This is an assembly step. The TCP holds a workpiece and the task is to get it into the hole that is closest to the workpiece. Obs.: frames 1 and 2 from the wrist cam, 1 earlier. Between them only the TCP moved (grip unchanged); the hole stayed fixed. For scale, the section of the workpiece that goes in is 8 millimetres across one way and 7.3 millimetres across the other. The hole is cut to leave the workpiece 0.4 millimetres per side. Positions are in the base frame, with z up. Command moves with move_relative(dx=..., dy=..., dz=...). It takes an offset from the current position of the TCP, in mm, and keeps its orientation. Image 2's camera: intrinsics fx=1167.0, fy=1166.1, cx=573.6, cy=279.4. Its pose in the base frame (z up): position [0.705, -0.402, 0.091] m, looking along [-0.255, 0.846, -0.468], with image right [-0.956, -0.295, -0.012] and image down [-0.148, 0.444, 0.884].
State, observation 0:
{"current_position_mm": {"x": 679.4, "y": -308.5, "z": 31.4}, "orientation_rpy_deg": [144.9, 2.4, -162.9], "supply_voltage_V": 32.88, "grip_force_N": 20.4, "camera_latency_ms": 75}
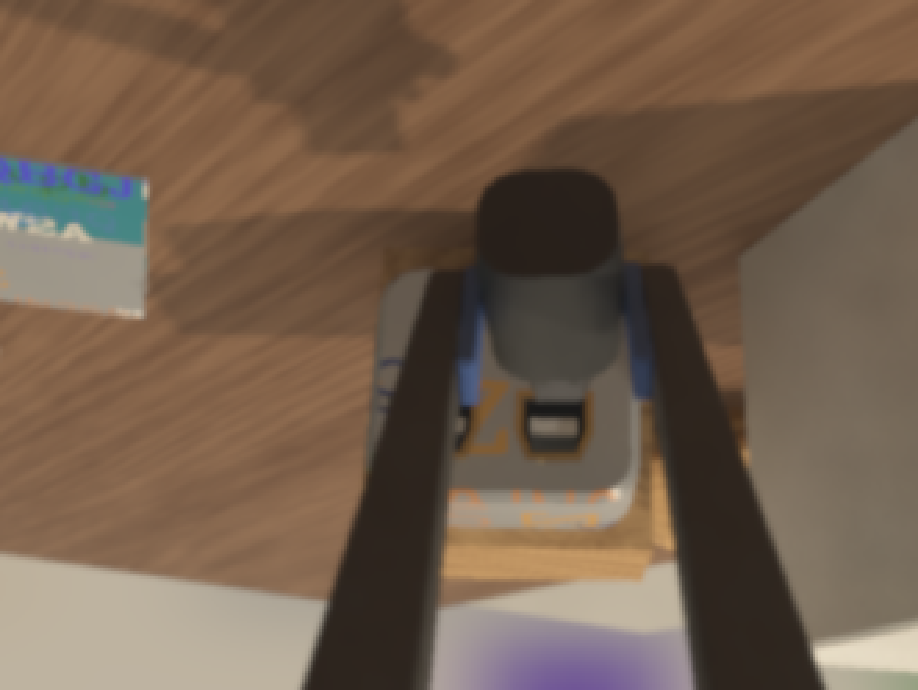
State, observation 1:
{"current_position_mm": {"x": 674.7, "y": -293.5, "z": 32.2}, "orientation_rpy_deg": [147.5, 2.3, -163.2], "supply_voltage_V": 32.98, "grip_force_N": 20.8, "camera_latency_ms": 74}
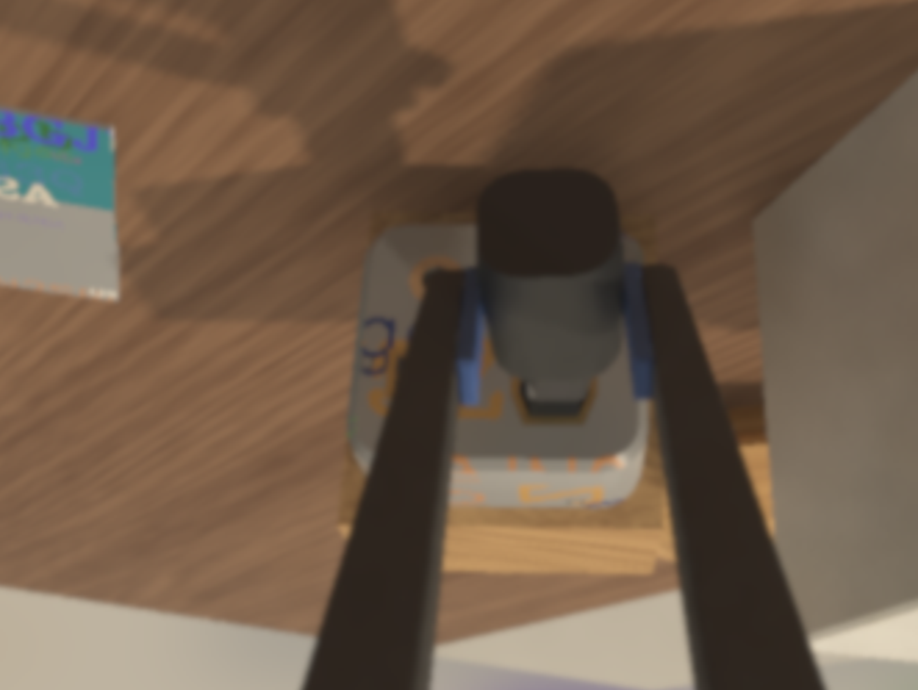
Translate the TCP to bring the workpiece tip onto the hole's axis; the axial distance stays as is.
move_relative(dx=0.7, dy=0.2, dz=-0.1)
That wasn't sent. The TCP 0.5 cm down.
move_relative(dx=0.0, dy=0.0, dz=-5.0)
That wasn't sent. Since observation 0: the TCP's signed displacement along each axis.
{"x": -4.7, "y": 15.0, "z": 0.8}
